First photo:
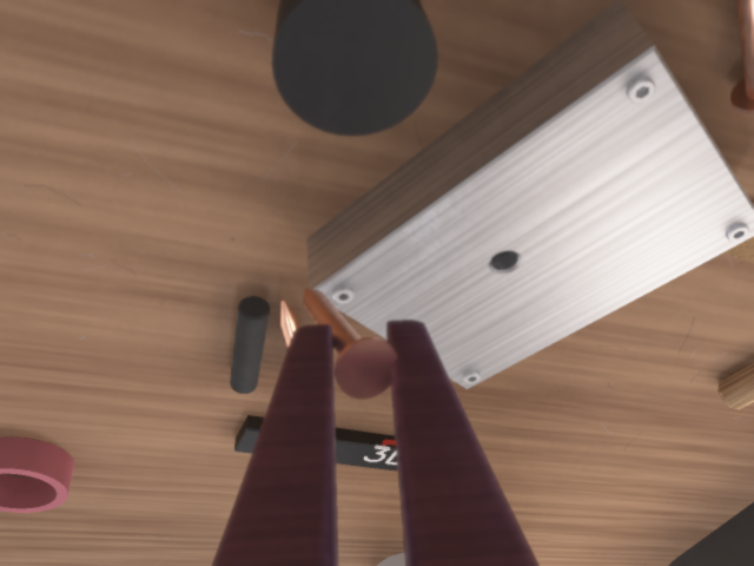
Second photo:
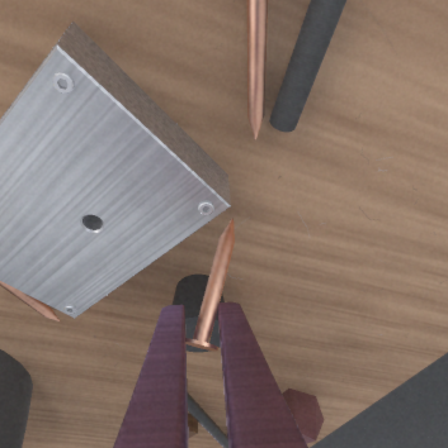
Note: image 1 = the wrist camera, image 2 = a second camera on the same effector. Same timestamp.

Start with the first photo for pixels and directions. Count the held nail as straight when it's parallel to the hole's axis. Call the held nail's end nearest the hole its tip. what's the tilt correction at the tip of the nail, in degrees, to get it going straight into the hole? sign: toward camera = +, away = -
+25°
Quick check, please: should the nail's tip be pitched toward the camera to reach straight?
Yes
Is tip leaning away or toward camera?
away
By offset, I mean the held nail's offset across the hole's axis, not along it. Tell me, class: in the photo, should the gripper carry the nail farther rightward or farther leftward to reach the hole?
It should carry it farther rightward.
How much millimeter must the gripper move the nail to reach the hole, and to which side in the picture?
44.7 mm to the right
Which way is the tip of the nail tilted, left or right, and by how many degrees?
Left, 19 degrees
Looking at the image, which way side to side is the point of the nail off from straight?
Left
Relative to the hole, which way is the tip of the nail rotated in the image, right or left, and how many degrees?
Left, 19 degrees
